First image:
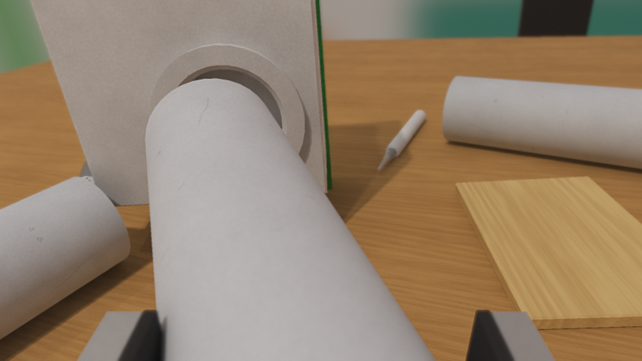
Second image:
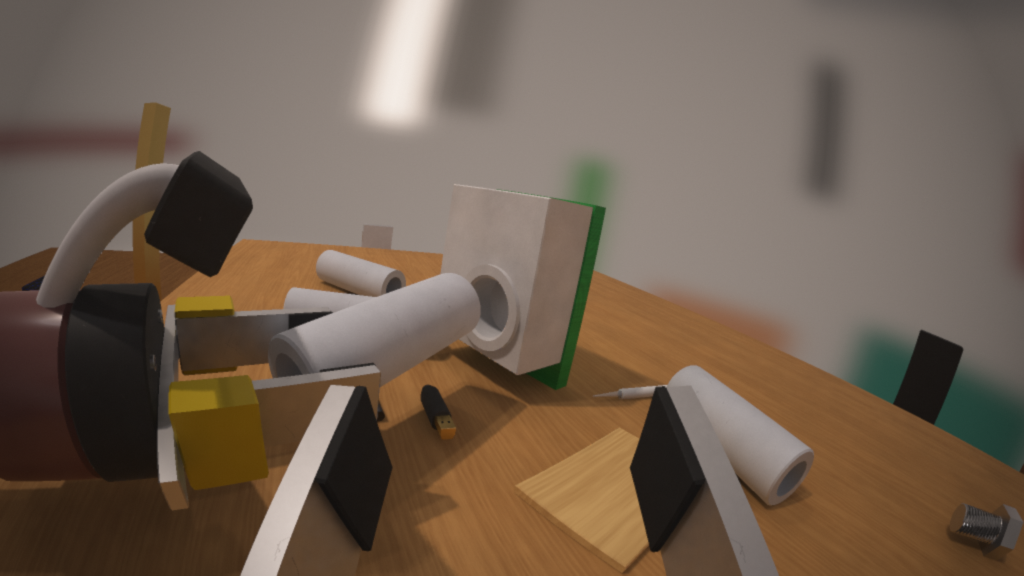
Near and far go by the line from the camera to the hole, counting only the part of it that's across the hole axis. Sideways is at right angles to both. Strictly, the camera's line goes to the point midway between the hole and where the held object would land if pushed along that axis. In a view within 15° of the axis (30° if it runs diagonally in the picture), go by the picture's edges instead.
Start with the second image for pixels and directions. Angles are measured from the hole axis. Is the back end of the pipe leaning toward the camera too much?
Yes
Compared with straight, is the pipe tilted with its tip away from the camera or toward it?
It's tilted with its tip away from the camera.
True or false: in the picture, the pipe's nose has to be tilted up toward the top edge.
False
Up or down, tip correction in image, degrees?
Down 13°
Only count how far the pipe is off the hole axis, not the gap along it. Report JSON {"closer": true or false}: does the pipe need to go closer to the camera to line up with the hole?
{"closer": false}
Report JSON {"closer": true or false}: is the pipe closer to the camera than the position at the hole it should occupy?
{"closer": true}
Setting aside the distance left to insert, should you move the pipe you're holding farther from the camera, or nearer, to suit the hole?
Farther
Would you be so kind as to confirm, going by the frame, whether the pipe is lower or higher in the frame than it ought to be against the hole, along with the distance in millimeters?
Higher, 3.9 mm
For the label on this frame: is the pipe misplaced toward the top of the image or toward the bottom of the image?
Top
